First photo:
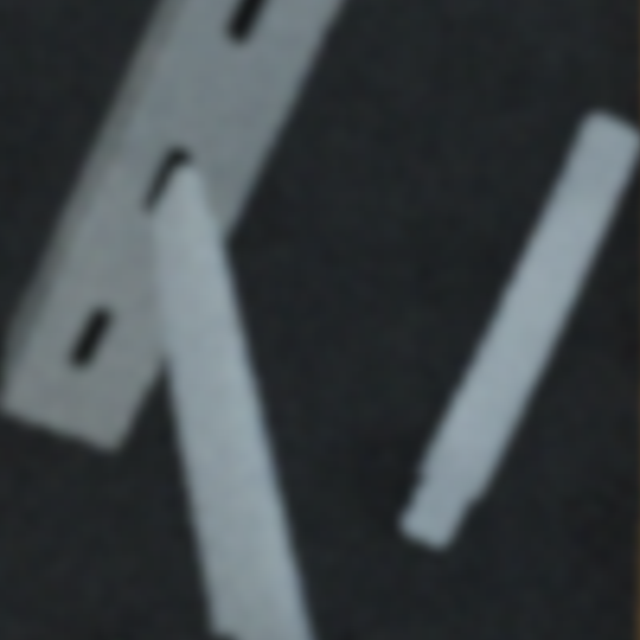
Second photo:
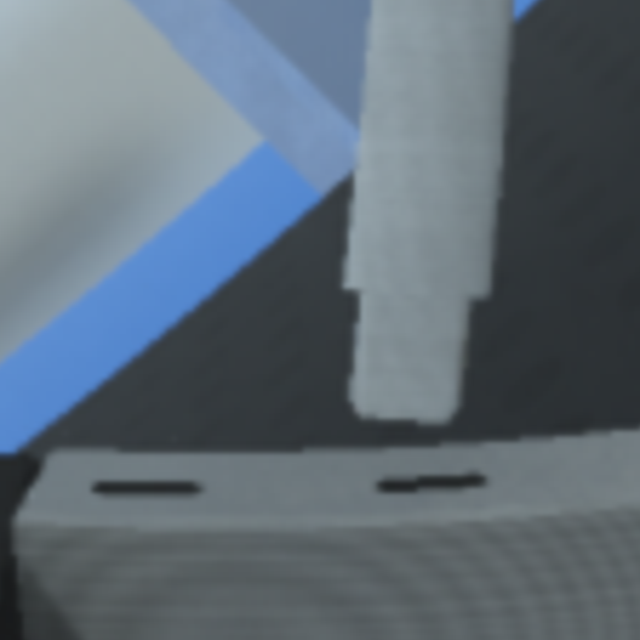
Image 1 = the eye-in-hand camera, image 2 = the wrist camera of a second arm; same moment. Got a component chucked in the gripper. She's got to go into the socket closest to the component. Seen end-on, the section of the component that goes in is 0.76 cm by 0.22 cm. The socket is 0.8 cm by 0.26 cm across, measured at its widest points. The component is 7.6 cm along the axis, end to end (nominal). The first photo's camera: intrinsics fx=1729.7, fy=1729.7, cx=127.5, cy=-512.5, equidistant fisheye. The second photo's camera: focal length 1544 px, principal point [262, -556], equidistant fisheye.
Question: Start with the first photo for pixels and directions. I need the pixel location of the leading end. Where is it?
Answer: [173, 192]

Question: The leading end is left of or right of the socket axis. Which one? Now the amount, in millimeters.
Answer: right, 0.6 mm

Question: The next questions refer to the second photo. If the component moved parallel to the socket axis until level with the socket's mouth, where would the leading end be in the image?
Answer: [406, 484]

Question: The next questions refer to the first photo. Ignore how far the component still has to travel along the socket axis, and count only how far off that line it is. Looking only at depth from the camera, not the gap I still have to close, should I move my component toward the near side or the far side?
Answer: Toward the far side.

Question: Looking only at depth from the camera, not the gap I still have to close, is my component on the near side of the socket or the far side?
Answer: It's on the near side.

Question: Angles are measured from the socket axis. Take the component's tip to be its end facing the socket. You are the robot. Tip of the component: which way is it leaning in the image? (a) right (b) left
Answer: b

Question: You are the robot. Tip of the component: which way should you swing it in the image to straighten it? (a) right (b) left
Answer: a

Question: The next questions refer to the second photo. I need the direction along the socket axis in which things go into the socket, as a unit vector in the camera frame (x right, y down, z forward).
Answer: [0.05, 0.97, -0.25]

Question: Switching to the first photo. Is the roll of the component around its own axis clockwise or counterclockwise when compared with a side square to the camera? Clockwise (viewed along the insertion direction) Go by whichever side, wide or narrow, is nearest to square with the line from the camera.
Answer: clockwise

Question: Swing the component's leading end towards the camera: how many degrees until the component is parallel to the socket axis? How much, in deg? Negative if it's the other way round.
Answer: -11.2

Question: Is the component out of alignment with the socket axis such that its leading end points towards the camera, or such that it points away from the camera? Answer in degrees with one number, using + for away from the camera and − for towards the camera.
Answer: -11.2

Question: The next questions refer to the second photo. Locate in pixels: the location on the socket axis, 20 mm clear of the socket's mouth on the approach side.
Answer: [422, 228]

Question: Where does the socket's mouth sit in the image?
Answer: [431, 483]

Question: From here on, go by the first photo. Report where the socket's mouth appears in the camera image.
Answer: [167, 181]

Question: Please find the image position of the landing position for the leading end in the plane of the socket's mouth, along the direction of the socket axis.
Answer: [174, 166]

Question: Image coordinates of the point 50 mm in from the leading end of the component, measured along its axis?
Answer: [256, 613]

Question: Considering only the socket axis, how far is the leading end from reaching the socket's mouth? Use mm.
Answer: 5.6 mm

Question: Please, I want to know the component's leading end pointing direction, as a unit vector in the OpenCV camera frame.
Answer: [-0.09, -0.27, 0.96]

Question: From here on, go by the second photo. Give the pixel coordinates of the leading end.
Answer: [403, 417]

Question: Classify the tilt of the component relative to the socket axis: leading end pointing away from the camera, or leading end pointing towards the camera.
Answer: towards

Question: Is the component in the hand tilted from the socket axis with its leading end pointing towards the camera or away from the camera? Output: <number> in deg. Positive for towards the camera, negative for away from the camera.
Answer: 11.2
